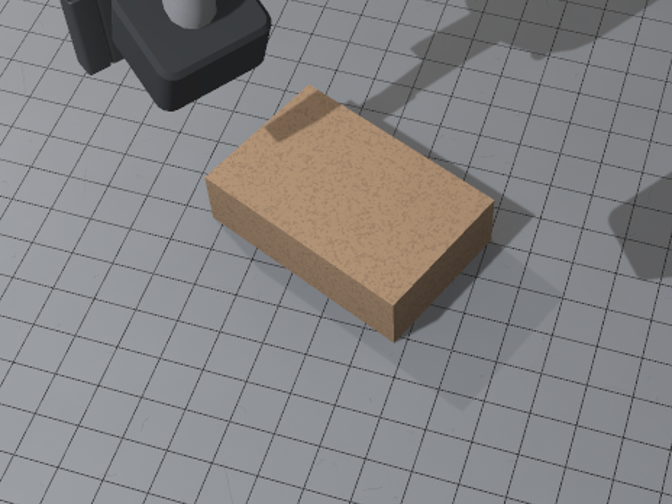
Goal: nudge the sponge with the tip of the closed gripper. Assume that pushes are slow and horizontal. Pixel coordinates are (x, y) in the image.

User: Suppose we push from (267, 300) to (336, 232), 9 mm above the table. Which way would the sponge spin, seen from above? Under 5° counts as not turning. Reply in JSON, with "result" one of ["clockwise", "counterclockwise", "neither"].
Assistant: {"result": "neither"}
